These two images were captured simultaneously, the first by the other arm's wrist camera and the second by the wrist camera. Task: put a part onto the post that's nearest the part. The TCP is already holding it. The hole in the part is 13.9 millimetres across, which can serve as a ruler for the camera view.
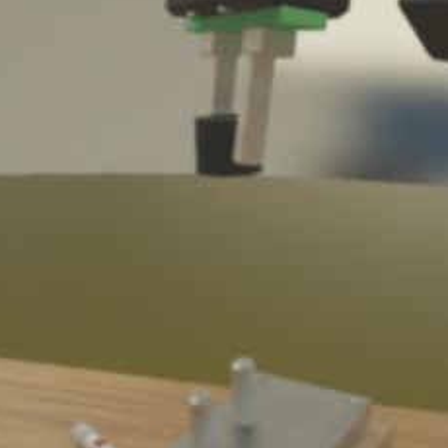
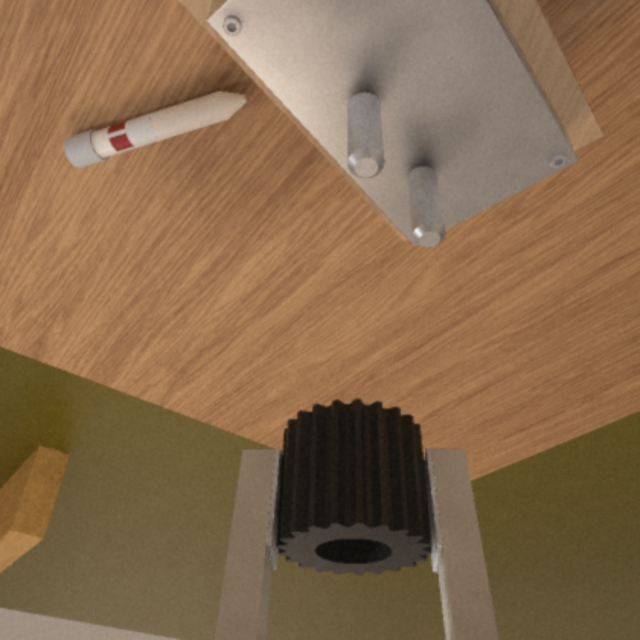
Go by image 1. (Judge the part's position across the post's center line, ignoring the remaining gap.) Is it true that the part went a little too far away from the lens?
Yes
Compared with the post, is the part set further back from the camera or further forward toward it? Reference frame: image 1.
Further back
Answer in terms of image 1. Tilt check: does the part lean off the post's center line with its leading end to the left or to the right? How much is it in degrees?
0 deg
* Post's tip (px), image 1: (243, 360)
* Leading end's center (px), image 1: (229, 171)
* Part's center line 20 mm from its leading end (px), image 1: (228, 124)
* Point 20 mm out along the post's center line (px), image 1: (242, 320)
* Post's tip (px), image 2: (366, 167)
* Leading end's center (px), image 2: (352, 435)
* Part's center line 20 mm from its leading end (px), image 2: (353, 532)
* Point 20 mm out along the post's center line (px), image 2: (367, 213)
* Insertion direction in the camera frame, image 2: [0.03, -0.78, 0.62]
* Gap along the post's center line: 8.60 cm
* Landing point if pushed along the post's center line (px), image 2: (349, 173)
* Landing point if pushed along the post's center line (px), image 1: (235, 357)
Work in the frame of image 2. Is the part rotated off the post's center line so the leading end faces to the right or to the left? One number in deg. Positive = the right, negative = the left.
0
